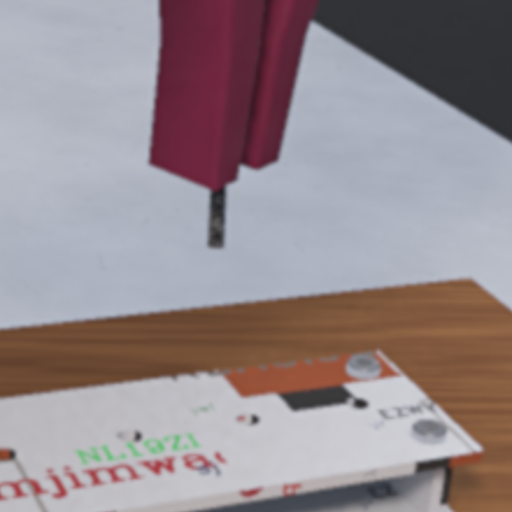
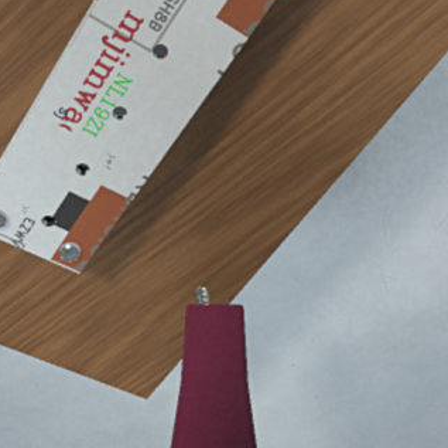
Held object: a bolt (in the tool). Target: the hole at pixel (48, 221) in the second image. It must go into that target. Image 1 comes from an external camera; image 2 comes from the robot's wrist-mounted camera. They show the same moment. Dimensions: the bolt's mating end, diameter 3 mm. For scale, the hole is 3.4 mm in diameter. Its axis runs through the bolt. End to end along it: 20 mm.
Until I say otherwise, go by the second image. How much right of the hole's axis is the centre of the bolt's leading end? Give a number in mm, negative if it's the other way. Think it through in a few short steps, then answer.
Tip at (201, 290), hole at (48, 221)
Gap along the axis ≈ 7.7 mm
Pushed straight in, it lands at (199, 269)
Its miss has a component of 154.9 px right
Scale that way ≈ 4.01 px/mm
Offset = 154.9 / 4.01 = 38.6 mm
=> 38.6
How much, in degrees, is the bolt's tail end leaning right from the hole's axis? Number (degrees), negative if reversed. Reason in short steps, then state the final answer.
Tip at (201, 290)
10 mm back along its center line: (207, 322)
If it were straight, that would be at (203, 321)
The difference has a component of 4.3 px right
At about 4.22 px/mm, that's 4.3 / 4.22 = 1.0 mm
Its tail end leans asin(1.0 / 10) = 6° that way, so its tip points left
=> 6
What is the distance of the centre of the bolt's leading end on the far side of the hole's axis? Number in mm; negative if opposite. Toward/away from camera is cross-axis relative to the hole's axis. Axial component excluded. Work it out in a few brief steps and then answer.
The second image: tip at (201, 290), hole at (48, 221)
The first image: tip at (215, 246), hole at (358, 403)
Let g be the gap along the axis, d the offset away from the second image's camera, and s the offset to the right in the second image
s ≈ 38.7 mm
In the second image it looks 7.9 mm out along the axis: 0.62 g + 0.77 d - 0.16 s = 7.9
In the first image it looks 21.5 mm out along the axis: 0.88 g + 0.39 d + 0.25 s = 21.5
Solving: g = 8.3 mm, d = 11.6 mm
=> 11.6
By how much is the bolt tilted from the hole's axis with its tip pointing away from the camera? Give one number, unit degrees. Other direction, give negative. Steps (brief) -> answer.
Tip at (201, 290)
10 mm back along its center line: (207, 322)
If it were straight, that would be at (203, 321)
The difference has a component of 1.7 px away from the camera
At about 3.2 px/mm, that's 1.7 / 3.2 = 0.5 mm
Its tail end leans asin(0.5 / 10) = 3° that way, so its tip points towards the camera
=> -3
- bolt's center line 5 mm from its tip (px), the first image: (216, 216)
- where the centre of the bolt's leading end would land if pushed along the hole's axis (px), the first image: (211, 290)
